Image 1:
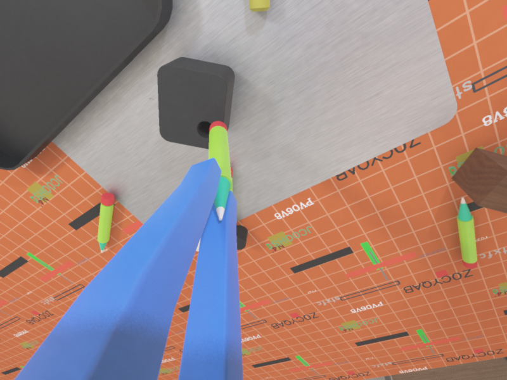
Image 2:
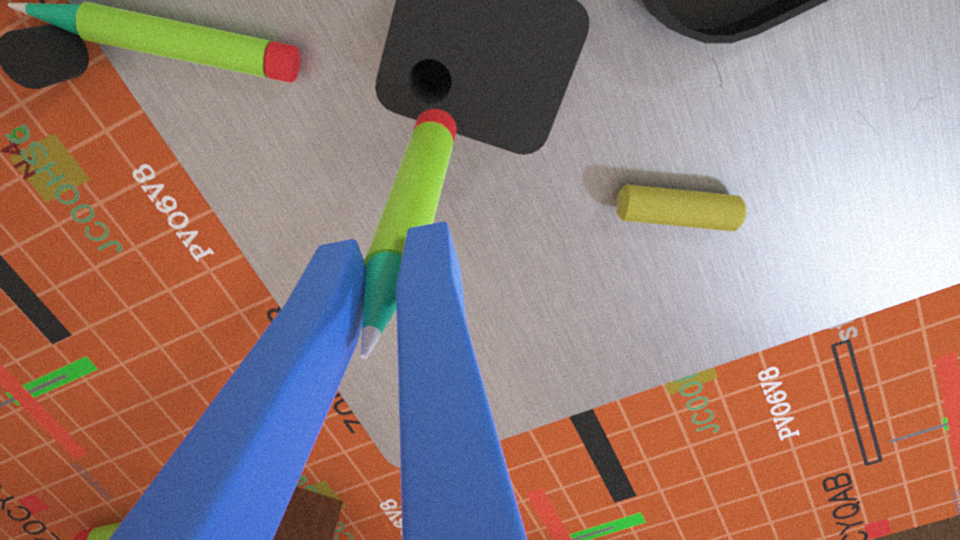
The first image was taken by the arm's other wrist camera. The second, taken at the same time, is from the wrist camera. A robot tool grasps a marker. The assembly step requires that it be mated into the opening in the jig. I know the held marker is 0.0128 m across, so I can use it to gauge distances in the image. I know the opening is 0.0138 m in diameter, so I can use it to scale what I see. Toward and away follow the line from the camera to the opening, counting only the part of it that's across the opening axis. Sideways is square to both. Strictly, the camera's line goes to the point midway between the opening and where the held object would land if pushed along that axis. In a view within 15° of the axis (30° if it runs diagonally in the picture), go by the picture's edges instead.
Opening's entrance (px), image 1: (205,129)
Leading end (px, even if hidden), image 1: (218,128)
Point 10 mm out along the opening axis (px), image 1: (202,134)
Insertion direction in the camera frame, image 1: [0.10, -0.56, 0.82]
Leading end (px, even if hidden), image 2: (436,126)
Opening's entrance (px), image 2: (430,81)
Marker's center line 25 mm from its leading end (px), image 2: (424,166)
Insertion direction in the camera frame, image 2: [0.02, -0.45, 0.89]
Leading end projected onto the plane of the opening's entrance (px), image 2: (438,120)
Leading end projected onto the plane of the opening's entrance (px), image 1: (220,125)

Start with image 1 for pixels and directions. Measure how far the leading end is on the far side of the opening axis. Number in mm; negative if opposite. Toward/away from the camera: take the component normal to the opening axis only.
-10.0

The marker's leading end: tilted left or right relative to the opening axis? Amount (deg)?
11.1° left

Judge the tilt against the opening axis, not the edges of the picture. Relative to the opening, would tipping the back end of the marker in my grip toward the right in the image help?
No
